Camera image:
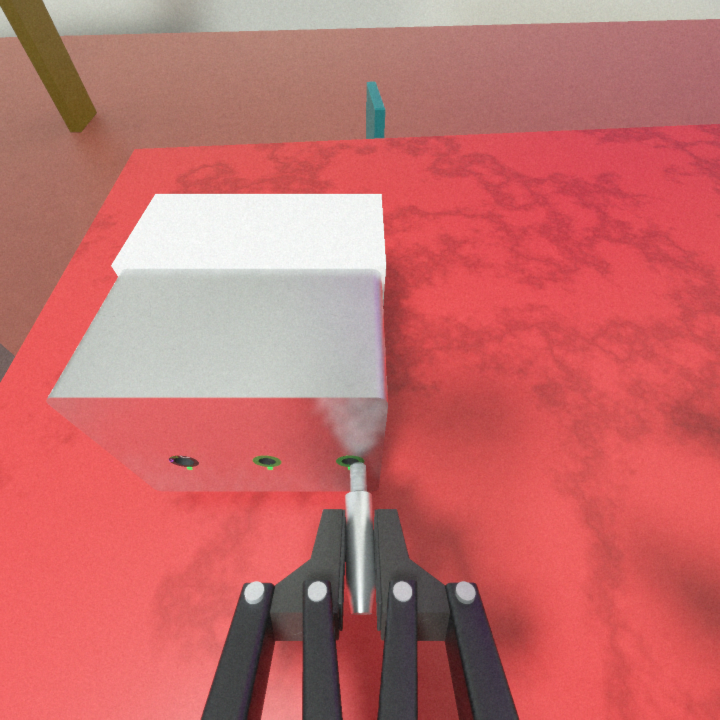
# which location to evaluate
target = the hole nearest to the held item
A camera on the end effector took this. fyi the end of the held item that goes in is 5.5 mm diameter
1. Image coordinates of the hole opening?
(350, 461)

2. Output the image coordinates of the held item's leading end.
(358, 464)

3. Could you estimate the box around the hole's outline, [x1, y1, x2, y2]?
[341, 457, 358, 464]

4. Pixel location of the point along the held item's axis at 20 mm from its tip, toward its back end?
(359, 524)

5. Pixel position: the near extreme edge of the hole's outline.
(350, 457)

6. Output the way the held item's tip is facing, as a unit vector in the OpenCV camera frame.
[-0.02, -0.77, 0.64]

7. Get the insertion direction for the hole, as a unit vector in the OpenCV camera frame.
[0.00, -0.79, 0.61]

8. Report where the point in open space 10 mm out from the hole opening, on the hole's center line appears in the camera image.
(349, 489)

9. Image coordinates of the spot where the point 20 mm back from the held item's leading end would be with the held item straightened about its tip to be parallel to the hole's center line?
(357, 525)

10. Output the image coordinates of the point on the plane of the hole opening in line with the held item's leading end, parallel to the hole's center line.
(358, 459)

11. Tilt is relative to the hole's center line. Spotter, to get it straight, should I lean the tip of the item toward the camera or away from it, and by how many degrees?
Toward the camera, 2°

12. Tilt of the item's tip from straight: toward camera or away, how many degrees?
Away, 2°

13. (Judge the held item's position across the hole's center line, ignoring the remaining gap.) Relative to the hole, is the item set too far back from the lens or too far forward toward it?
Too far forward toward the lens, 2 mm.

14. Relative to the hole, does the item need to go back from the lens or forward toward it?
Back from the lens, 2 mm.

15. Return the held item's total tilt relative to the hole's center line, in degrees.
3
